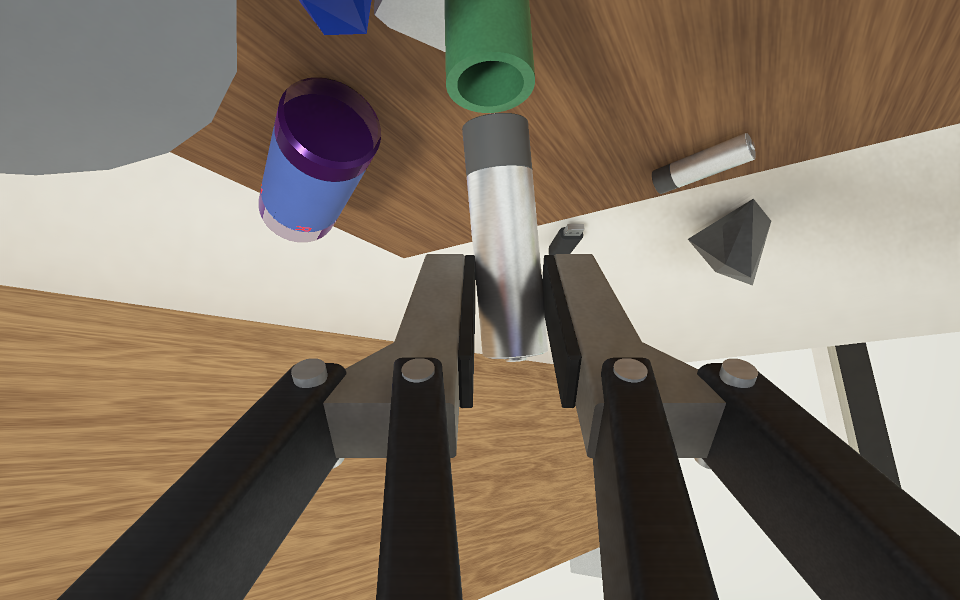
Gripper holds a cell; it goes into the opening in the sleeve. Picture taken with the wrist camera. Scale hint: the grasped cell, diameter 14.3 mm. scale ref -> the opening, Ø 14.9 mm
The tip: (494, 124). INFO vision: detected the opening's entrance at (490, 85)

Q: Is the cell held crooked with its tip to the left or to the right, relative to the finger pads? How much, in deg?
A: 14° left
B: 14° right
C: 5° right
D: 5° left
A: D

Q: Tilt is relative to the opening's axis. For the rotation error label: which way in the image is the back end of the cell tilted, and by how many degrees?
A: Right, 2°

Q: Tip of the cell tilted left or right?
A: Left

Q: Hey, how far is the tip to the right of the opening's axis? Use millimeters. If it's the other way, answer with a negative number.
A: 0.5

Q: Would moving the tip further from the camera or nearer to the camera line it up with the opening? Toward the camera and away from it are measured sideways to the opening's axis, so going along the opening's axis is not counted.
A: further

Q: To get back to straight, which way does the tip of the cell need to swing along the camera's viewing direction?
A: Away from the camera

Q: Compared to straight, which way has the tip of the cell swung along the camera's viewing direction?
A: Toward the camera
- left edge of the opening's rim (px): (457, 87)
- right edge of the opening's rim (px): (523, 82)
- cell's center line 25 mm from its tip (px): (505, 239)
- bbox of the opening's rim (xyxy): [457, 60, 523, 106]
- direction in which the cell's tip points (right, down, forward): [-0.09, -1.00, -0.01]
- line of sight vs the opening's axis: 51°
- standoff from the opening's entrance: 10.6 mm
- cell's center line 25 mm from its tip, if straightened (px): (500, 231)
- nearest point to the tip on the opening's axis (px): (492, 126)
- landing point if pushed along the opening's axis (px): (492, 82)
